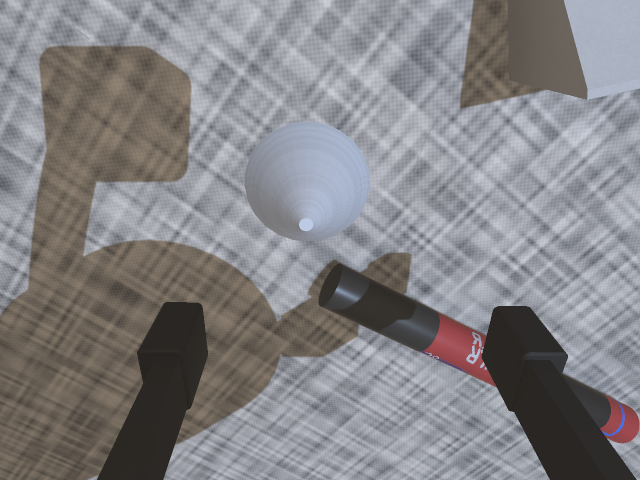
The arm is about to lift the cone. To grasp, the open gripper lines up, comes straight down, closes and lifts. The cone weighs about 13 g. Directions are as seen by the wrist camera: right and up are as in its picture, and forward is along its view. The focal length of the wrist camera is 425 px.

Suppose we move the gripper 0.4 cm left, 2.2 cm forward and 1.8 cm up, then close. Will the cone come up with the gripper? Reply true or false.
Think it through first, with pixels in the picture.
Open fingertips: [211, 252] and [442, 255]
Their height above the table: 2.1 cm
Way in: clear.
The fingers overlap it by 0.1 cm from their tips.
They only catch its edge, so the first finger pushes it aside.
Answer: false
